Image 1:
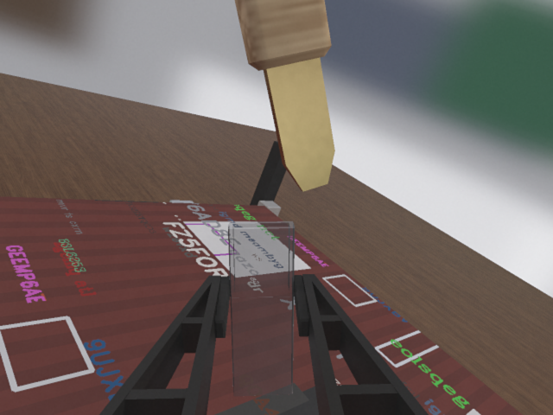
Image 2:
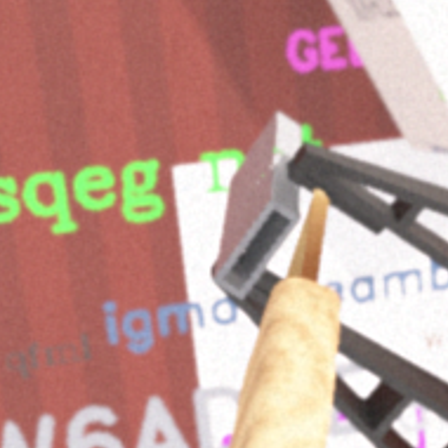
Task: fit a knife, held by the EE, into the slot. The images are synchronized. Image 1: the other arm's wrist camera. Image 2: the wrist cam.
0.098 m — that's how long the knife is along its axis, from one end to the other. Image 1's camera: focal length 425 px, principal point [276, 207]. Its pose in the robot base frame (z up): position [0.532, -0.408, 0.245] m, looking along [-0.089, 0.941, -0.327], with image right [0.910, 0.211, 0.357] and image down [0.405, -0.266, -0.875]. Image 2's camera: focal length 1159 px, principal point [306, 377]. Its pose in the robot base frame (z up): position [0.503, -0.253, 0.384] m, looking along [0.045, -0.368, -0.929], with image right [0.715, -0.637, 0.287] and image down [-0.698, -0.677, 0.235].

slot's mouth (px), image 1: [261, 225]
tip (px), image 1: [314, 187]
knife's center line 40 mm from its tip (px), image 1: [284, 22]
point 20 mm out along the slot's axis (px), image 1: [260, 150]
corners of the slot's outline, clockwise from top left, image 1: [233, 223], [288, 222], [289, 226], [232, 227]
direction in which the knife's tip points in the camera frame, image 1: [0.20, 0.93, 0.31]
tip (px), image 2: [311, 209]
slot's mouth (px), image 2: [256, 250]
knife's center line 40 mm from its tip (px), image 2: [285, 377]
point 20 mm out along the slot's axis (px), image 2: [252, 301]
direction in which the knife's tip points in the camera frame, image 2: [0.08, -0.63, 0.77]
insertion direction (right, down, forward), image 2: [-0.01, -0.47, 0.88]
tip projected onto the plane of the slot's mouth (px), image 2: [311, 186]
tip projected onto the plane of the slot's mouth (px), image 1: [313, 225]
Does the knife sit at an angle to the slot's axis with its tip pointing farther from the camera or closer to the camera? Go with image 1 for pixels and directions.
farther
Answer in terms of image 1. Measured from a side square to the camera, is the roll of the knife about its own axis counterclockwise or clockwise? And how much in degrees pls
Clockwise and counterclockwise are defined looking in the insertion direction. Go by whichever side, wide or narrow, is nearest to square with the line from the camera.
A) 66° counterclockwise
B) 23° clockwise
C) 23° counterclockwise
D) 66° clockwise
C
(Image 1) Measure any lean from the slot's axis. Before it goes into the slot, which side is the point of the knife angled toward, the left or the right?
It's angled toward the right.
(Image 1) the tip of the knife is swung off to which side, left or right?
right
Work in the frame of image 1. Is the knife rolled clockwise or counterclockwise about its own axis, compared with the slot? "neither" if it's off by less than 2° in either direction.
counterclockwise
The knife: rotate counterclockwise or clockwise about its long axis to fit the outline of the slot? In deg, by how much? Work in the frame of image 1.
clockwise, 18°
